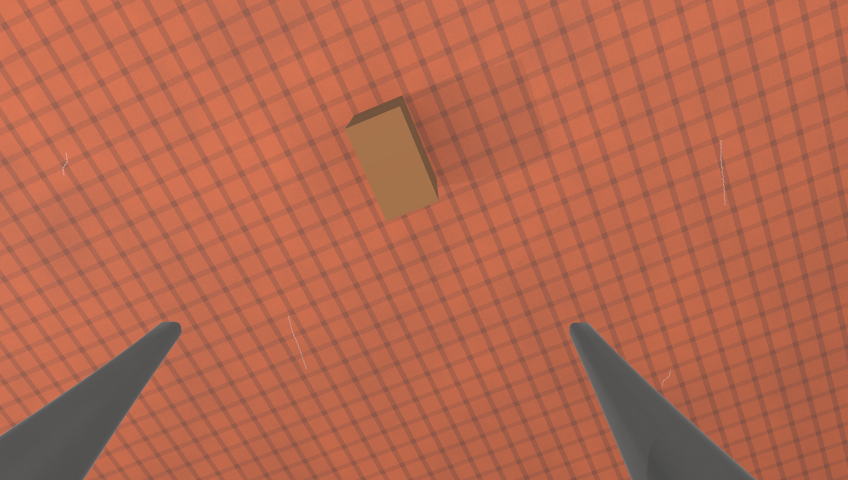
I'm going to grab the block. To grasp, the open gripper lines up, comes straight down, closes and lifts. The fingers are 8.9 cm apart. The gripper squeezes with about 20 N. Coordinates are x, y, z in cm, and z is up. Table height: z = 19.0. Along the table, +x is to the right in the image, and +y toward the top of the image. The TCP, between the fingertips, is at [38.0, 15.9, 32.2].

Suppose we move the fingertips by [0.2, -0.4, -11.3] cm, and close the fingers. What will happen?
It slips out as the fingers close.
